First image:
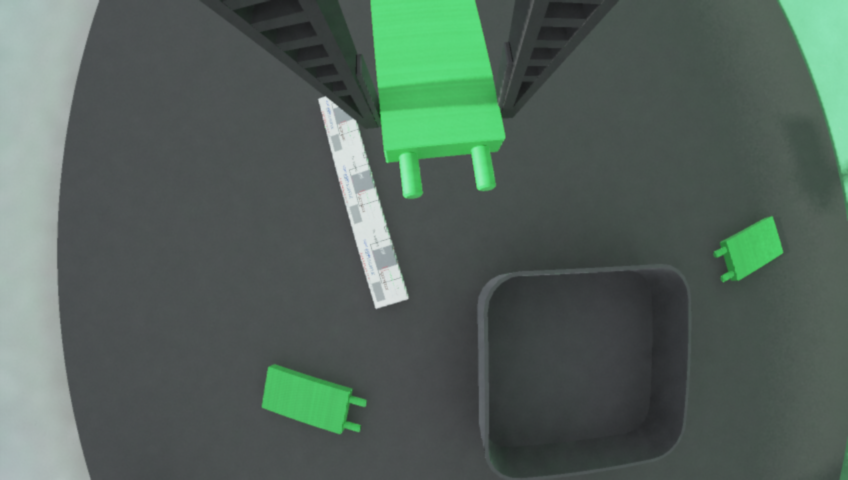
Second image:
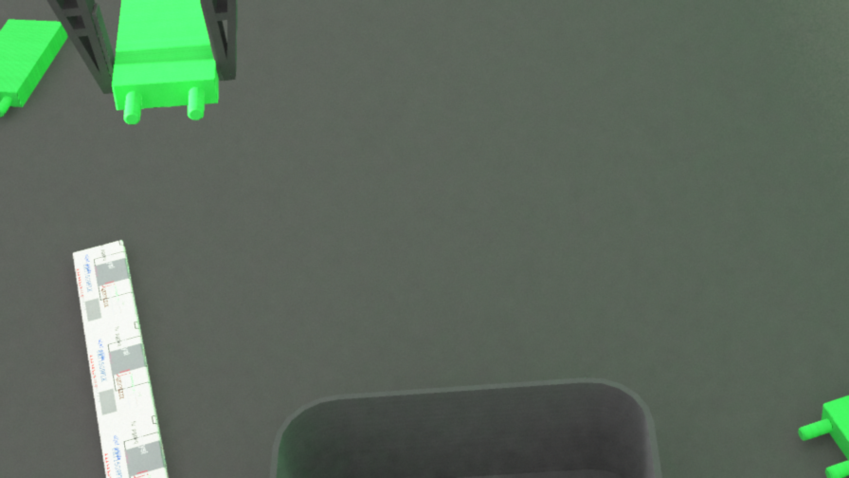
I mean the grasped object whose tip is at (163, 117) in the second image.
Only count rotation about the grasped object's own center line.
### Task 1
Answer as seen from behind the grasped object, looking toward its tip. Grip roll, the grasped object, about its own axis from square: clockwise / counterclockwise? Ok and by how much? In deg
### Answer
5° counterclockwise
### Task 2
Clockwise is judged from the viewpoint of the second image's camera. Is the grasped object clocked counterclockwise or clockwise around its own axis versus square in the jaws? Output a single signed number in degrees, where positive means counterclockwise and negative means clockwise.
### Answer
-5
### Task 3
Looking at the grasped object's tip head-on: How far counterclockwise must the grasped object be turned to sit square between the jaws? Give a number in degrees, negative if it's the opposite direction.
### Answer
5
